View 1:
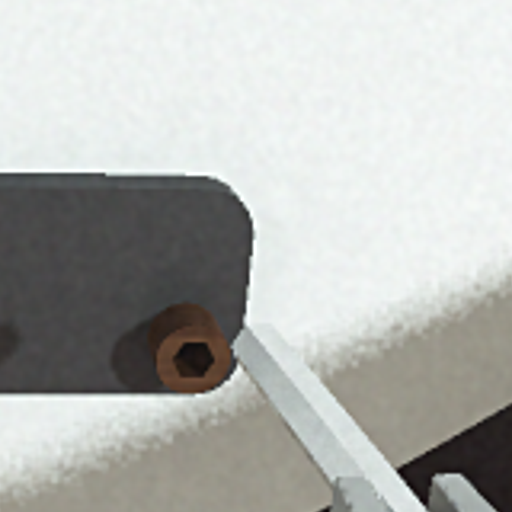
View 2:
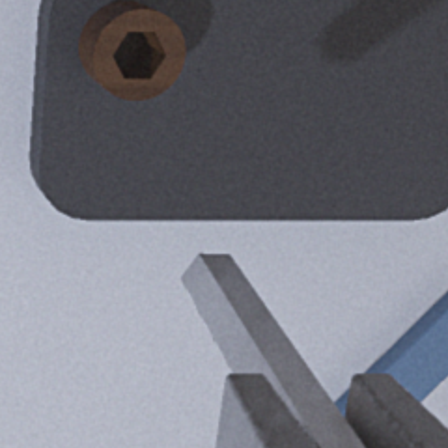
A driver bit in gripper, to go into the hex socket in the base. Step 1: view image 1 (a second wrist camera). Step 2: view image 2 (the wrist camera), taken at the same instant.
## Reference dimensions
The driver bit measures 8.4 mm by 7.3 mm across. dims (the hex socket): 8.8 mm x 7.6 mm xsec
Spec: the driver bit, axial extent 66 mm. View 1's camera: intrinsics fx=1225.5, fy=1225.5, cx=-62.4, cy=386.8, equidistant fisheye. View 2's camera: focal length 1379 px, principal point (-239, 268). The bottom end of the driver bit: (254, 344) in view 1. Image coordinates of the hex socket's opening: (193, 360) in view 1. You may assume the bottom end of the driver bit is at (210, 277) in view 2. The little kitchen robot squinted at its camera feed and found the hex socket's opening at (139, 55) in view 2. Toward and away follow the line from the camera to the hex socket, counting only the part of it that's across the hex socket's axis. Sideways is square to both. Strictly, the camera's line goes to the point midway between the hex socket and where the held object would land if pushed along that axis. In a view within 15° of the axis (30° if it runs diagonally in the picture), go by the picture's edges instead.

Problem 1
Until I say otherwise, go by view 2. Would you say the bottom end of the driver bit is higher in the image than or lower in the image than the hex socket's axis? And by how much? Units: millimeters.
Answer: Lower, 23.5 mm
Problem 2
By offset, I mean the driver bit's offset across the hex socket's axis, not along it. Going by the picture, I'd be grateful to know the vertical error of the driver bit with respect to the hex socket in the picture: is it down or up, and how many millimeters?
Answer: Down, 23.5 mm
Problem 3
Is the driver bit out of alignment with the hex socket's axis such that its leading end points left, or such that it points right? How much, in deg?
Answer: Right, 6°
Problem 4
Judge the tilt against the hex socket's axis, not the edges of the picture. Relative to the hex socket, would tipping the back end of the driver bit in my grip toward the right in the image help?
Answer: Yes
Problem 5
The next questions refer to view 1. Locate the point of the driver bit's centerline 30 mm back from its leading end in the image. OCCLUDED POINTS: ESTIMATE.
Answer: (327, 436)
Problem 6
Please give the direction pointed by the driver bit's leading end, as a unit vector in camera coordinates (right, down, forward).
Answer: [-0.11, -0.44, 0.89]
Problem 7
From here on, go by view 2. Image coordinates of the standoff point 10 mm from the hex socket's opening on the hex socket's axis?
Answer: (156, 66)
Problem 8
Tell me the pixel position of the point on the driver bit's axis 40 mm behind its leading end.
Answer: (282, 393)
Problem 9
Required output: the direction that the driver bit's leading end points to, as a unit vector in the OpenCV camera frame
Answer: [0.11, -0.31, 0.94]
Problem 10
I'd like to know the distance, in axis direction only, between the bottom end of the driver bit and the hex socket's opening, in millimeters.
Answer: 43.4 mm
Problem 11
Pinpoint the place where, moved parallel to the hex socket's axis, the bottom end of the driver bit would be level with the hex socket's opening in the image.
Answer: (130, 195)
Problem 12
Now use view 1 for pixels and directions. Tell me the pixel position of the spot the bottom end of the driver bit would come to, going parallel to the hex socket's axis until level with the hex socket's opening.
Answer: (201, 247)
